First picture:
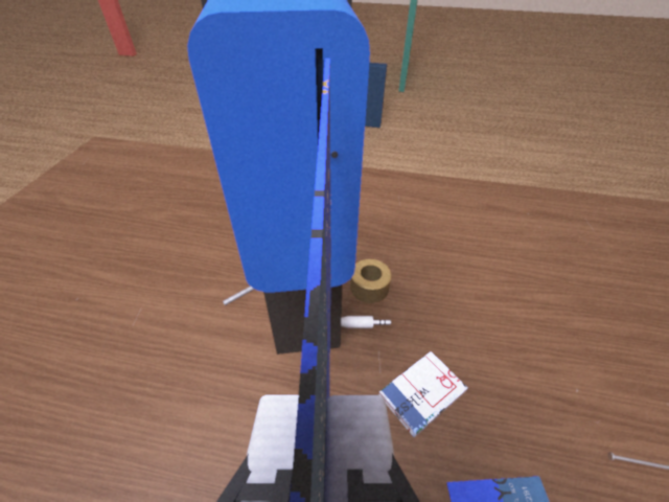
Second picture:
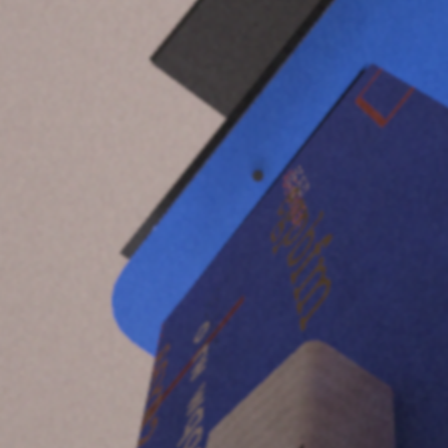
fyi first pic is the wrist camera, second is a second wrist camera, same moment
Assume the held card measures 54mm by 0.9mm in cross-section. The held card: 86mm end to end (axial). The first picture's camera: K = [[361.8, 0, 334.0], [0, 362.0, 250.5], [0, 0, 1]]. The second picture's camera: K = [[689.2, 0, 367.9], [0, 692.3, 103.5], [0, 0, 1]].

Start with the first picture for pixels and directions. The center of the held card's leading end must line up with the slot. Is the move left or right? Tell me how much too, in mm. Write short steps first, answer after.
Tip at (328, 171), slot at (321, 155)
Gap along the axis ≈ 9.0 mm
Pushed straight in, it lands at (325, 153)
Its miss has a component of 4.3 px right
Scale that way ≈ 3.53 px/mm
Offset = 4.3 / 3.53 = 1.2 mm
Answer: left, 1.2 mm

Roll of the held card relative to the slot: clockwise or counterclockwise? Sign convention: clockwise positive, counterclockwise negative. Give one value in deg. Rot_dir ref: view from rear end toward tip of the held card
0

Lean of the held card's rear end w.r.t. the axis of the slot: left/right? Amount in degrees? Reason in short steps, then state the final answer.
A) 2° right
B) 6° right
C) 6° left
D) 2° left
Tip at (328, 171)
50 mm back along its center line: (325, 318)
If it were straight, that would be at (361, 334)
The difference has a component of 31.7 px left
At about 6.08 px/mm, that's 31.7 / 6.08 = 5.2 mm
Its rear end leans asin(5.2 / 50) = 6° that way, so its tip points right
Answer: C

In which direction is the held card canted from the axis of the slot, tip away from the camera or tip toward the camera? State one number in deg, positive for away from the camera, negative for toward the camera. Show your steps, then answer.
Tip at (328, 171)
50 mm back along its center line: (325, 318)
If it were straight, that would be at (361, 334)
The difference has a component of 18.5 px toward the camera
At about 3.34 px/mm, that's 18.5 / 3.34 = 5.5 mm
Its rear end leans asin(5.5 / 50) = 6° that way, so its tip points away from the camera
Answer: +6
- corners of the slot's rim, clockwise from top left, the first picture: (314, 50), (323, 50), (325, 226), (320, 226)
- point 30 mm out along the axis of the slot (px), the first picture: (333, 224)
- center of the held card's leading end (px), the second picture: (268, 194)
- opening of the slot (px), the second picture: (274, 188)
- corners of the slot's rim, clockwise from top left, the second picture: (365, 63), (373, 70), (181, 317), (172, 311)
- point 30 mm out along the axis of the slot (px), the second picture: (280, 222)
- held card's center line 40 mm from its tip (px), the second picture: (288, 308)
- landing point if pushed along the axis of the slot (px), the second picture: (267, 186)
